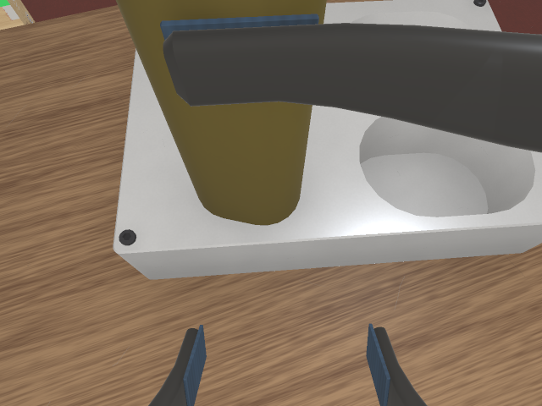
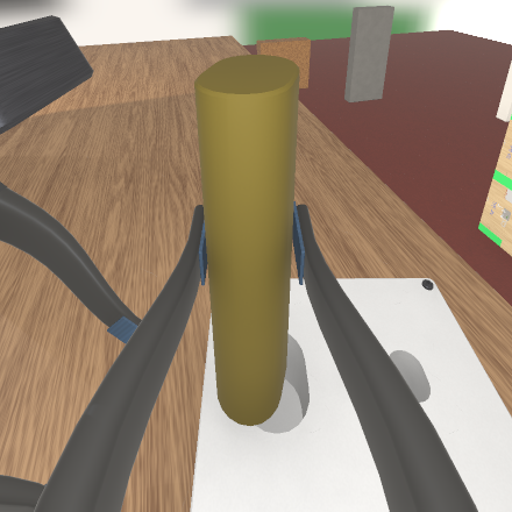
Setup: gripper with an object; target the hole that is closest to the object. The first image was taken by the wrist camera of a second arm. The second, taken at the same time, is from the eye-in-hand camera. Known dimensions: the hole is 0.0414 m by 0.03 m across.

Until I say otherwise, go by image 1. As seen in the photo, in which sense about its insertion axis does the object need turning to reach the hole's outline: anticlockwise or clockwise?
anticlockwise
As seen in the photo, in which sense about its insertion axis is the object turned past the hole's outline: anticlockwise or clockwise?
clockwise
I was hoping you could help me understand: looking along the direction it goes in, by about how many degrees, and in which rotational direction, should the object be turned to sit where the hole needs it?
17° counterclockwise
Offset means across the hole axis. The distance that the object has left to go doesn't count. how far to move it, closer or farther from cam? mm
farther, 9.1 mm
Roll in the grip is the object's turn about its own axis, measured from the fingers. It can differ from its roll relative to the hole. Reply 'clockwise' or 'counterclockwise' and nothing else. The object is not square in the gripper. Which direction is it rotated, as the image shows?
clockwise
